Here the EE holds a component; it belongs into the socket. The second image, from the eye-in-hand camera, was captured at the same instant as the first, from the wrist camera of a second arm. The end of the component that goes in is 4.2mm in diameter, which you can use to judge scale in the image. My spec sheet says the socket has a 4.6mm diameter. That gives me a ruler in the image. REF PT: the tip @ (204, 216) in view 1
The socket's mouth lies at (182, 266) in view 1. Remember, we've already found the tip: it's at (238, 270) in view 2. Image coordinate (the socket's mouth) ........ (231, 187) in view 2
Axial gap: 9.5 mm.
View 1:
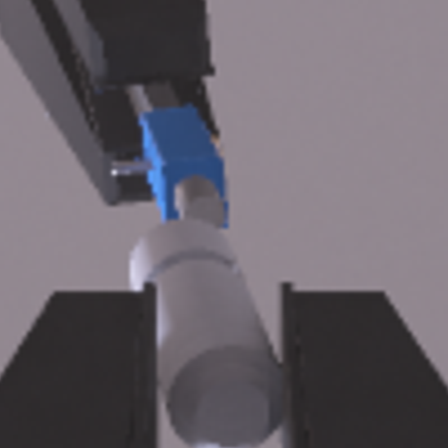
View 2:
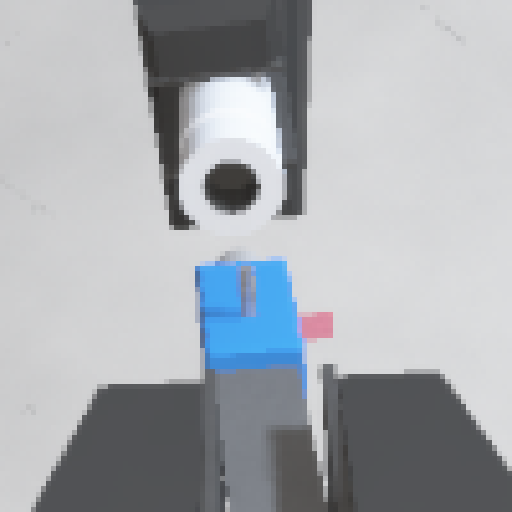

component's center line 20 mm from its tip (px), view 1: (171, 142)
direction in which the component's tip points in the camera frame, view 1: [0.11, 0.21, -0.97]
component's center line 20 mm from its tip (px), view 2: (256, 382)
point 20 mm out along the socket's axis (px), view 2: (236, 285)
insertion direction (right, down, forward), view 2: [0.04, -0.26, 0.96]
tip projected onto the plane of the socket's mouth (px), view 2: (236, 225)
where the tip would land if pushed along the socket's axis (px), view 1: (222, 262)
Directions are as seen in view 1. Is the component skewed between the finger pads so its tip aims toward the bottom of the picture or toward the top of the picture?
up
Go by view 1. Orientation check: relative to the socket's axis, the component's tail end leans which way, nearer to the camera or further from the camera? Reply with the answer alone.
further
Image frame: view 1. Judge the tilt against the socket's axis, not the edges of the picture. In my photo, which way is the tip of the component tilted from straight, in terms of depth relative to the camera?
Toward the camera
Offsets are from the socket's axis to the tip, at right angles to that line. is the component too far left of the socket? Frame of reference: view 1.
no
